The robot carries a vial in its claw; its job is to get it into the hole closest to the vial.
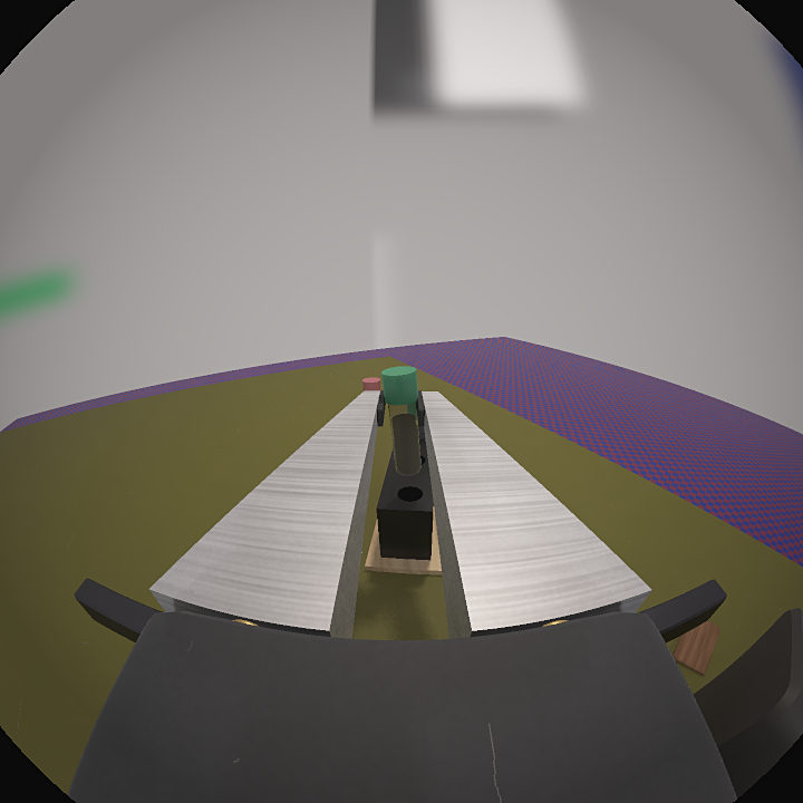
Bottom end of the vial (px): [408, 469]
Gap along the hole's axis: 15.4 mm
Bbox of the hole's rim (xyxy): [397, 486, 422, 501]
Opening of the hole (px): [410, 493]
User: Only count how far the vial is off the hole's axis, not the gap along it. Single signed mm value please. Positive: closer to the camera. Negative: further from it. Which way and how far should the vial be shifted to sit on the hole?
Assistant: -1.4
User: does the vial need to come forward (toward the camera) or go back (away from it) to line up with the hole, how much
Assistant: back, 1.4 mm
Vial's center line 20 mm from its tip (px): [405, 432]
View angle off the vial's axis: 58°
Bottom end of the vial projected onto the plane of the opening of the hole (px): [409, 495]
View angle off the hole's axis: 53°
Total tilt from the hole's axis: 4°
